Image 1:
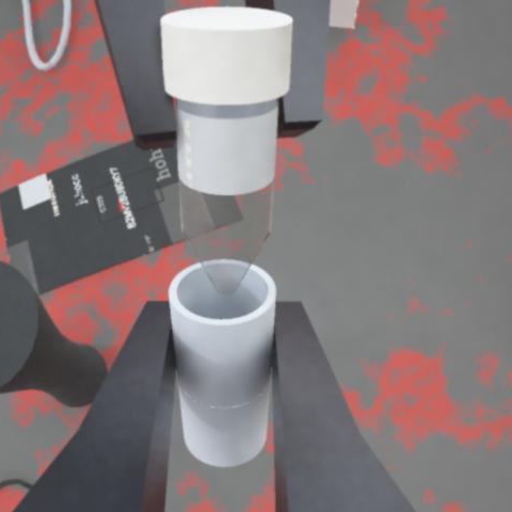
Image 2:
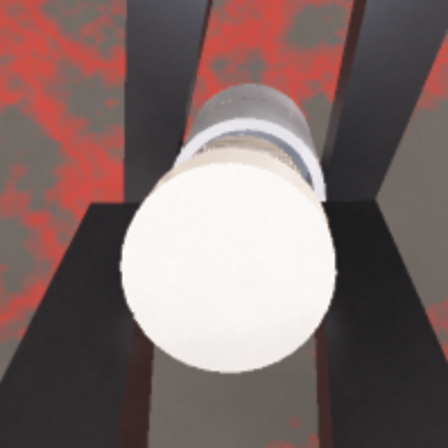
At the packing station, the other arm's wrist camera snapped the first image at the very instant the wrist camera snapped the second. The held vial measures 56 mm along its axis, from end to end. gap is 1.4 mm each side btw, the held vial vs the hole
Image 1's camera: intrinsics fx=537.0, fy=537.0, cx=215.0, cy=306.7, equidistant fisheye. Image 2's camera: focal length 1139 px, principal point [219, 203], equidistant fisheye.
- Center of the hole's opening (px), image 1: [222, 289]
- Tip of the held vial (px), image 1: [225, 288]
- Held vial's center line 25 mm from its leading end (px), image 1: [226, 183]
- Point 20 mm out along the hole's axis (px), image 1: [220, 208]
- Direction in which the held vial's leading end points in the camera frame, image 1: [0.01, 0.75, 0.66]
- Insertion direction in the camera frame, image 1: [0.02, 0.77, 0.64]
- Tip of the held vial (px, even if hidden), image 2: [243, 182]
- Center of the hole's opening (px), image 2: [246, 196]
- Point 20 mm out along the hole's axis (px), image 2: [244, 227]
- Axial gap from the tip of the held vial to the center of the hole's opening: 2.1 mm
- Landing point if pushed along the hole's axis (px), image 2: [244, 179]
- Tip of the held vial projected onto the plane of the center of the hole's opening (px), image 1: [226, 296]
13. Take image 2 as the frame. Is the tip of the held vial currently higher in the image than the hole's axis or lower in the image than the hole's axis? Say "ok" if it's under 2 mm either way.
Higher
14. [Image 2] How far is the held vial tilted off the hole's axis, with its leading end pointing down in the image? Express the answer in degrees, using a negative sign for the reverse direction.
2
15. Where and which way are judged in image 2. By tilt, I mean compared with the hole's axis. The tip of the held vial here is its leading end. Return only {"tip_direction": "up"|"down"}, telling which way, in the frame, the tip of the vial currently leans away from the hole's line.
{"tip_direction": "down"}
